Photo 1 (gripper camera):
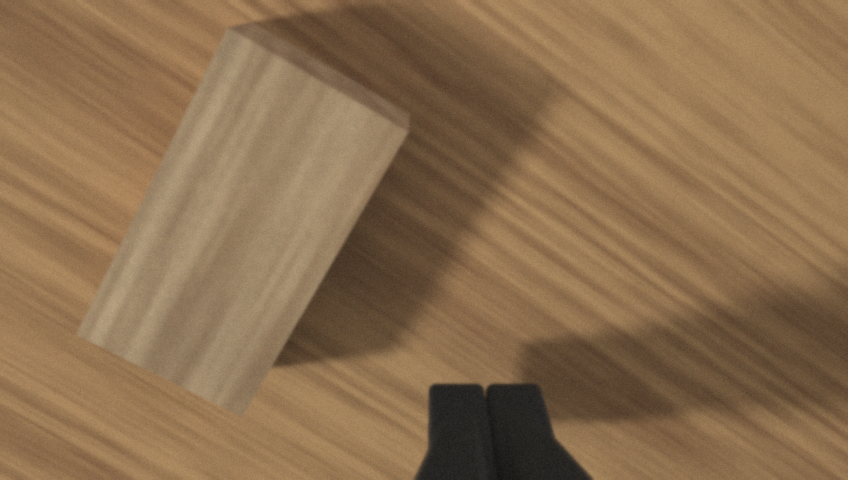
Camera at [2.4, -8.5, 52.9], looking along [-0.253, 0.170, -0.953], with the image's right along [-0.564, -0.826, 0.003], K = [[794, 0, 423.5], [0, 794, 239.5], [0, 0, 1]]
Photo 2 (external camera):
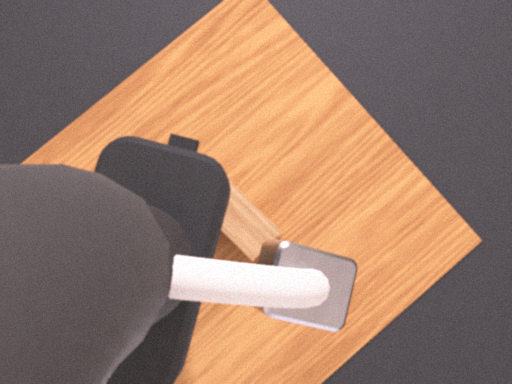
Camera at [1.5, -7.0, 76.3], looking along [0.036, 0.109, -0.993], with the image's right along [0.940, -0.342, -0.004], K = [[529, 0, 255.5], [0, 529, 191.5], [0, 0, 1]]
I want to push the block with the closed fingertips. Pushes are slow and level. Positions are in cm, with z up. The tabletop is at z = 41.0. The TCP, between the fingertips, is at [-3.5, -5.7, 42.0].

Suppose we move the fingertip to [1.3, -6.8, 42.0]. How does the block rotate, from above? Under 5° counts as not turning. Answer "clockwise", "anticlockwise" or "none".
anticlockwise
